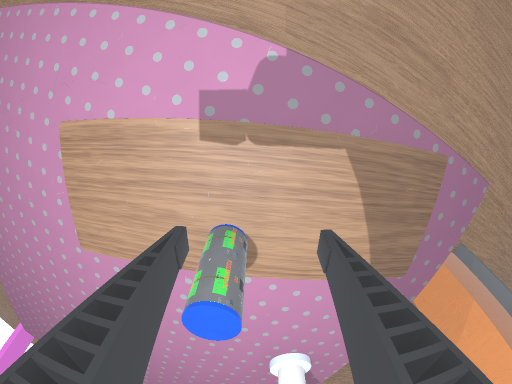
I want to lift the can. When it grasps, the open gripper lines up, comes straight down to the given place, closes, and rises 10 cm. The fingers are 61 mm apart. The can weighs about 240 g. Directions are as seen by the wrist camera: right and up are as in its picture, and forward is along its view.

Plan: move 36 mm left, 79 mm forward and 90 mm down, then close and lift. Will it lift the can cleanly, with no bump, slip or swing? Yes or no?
Yes

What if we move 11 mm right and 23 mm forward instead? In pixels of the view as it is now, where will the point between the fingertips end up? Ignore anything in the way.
[273, 232]

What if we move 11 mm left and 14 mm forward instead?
[232, 235]

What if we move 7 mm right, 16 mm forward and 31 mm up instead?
[267, 176]

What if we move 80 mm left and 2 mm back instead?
[100, 234]

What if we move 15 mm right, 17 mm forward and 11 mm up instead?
[282, 214]

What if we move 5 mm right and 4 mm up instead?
[265, 231]

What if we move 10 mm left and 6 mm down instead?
[232, 253]

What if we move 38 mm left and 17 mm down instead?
[175, 273]
